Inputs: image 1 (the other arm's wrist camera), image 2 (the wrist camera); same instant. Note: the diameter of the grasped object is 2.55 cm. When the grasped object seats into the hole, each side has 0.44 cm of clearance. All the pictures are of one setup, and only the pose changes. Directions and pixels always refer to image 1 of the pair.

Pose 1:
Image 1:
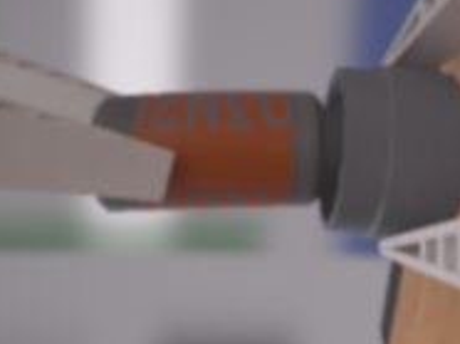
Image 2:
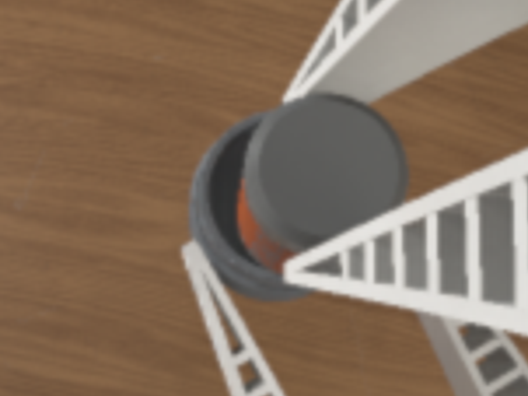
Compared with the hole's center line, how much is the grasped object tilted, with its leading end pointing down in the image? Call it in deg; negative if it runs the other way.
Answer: -3.3
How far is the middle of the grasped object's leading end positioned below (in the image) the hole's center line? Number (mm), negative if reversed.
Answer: 0
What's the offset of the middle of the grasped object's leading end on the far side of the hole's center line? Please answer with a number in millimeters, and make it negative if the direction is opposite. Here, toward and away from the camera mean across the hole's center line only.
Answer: -6
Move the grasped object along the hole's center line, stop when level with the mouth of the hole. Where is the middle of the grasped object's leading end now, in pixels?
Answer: [334, 149]
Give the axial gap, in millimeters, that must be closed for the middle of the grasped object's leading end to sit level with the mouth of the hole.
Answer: 3 mm

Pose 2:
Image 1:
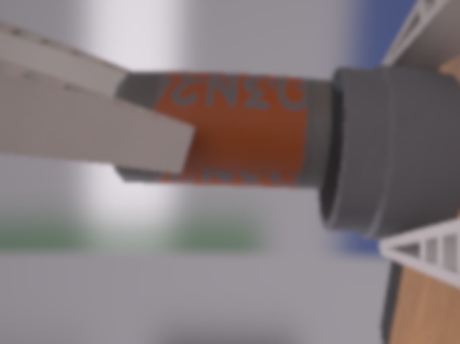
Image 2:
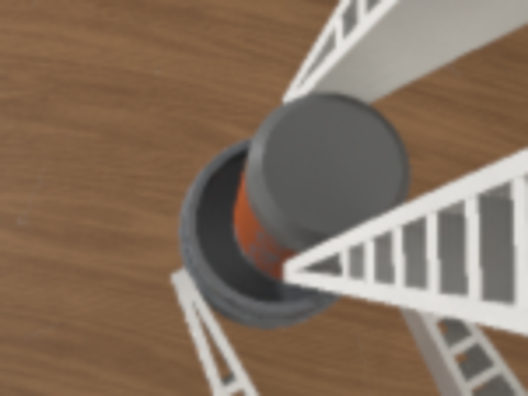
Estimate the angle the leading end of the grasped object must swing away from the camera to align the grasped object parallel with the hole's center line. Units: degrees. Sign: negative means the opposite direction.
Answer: 0.4
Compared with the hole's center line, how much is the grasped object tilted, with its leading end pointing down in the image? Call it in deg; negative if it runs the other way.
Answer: 0.2
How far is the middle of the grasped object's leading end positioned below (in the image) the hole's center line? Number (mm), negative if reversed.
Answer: -3
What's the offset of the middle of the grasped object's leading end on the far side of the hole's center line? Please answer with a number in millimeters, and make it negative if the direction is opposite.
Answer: -2
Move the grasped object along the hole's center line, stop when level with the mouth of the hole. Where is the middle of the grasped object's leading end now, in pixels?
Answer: [332, 135]
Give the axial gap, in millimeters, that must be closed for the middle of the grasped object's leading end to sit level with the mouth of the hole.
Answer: 0 mm

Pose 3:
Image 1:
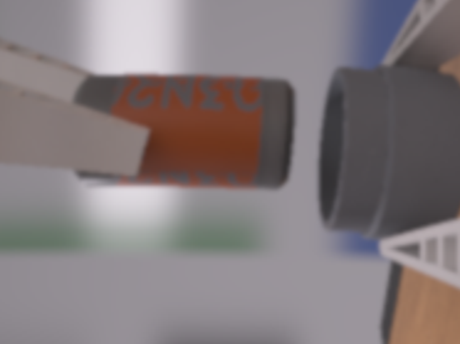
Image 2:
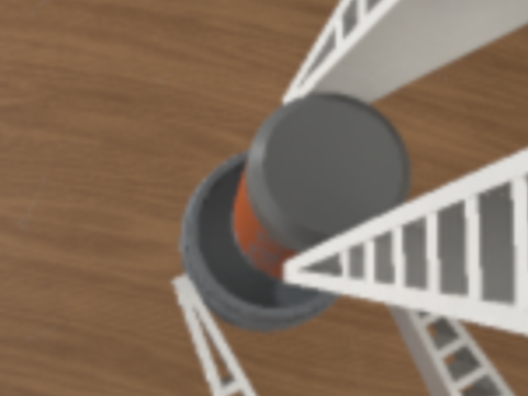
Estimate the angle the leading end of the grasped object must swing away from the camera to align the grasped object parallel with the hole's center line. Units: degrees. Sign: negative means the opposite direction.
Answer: 0.2
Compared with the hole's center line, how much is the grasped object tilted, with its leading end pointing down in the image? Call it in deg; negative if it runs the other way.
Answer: 0.0
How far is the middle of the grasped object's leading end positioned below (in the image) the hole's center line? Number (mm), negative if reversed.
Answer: -2
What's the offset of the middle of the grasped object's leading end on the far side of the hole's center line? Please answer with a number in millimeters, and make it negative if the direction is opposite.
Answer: -1
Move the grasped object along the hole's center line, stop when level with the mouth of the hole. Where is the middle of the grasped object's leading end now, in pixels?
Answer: [331, 137]
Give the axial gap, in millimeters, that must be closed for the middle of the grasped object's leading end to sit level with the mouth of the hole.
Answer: 10 mm
